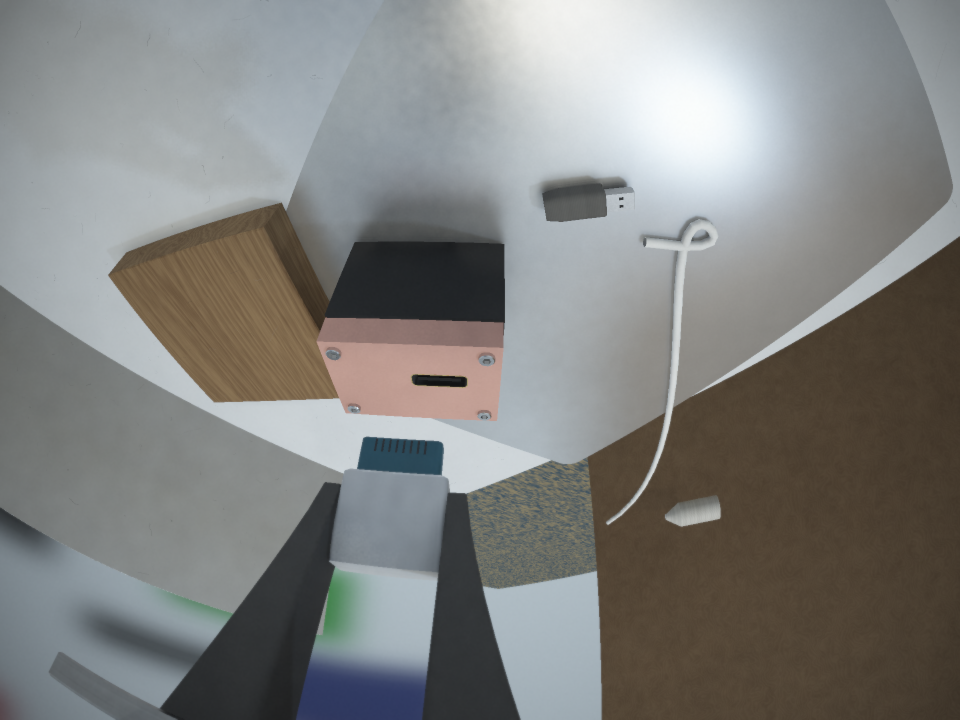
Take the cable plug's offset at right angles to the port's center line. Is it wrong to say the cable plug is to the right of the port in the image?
Yes

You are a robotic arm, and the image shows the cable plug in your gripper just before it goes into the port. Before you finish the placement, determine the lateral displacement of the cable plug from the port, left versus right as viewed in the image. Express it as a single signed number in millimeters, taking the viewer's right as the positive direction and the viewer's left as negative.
-8.3 mm

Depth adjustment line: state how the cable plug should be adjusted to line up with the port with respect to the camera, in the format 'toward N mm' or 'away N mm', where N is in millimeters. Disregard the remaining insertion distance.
away 33.8 mm

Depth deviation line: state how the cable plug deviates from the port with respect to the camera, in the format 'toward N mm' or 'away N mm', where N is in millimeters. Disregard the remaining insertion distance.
toward 33.8 mm
